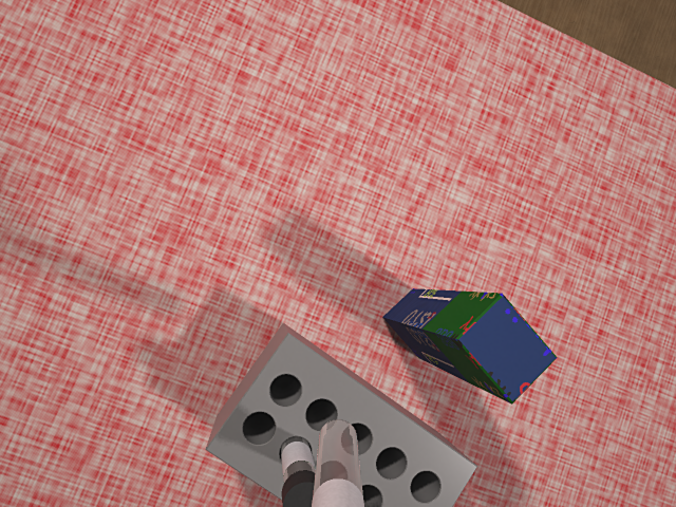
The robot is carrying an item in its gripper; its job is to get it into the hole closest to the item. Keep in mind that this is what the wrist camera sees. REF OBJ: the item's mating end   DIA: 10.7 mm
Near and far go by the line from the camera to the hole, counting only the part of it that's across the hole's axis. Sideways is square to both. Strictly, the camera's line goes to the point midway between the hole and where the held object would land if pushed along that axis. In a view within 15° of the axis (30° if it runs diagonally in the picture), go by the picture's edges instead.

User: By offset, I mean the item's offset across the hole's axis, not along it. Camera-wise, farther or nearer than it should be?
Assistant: Nearer
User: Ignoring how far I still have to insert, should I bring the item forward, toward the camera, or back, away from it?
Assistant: I should bring it back.
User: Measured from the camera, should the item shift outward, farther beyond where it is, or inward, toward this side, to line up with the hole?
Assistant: Outward
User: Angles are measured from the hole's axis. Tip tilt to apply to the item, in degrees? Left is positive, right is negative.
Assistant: +9°
